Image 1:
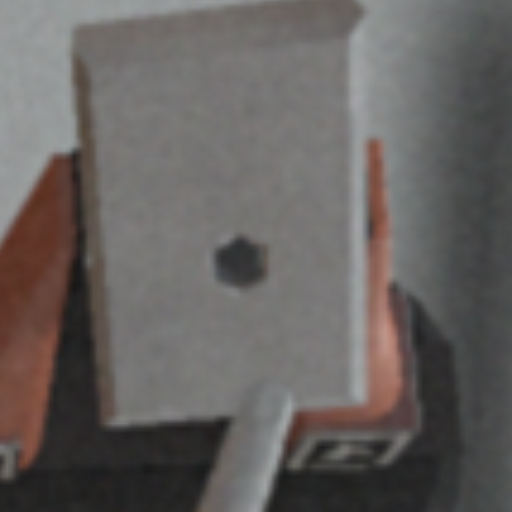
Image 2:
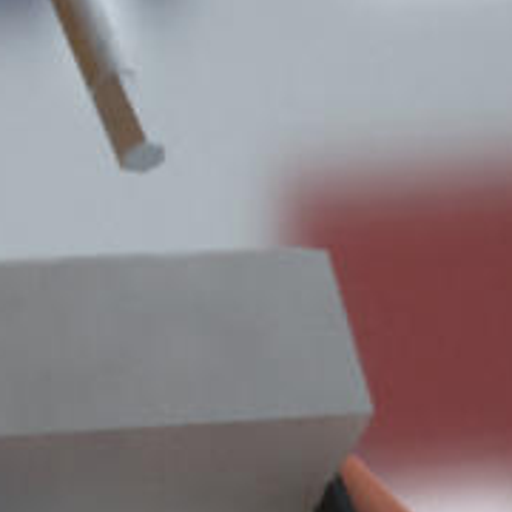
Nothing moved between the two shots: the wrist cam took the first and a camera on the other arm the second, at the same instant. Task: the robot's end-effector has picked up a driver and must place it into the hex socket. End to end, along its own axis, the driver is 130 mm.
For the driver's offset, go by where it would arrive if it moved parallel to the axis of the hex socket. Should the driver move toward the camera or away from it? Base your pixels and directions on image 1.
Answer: toward
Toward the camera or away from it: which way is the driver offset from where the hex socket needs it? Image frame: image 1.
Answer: Away
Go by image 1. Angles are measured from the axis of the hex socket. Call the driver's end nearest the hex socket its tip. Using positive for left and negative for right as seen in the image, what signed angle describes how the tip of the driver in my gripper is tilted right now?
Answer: -12.1°
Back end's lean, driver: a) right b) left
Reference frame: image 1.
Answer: b
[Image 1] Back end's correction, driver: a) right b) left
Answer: a
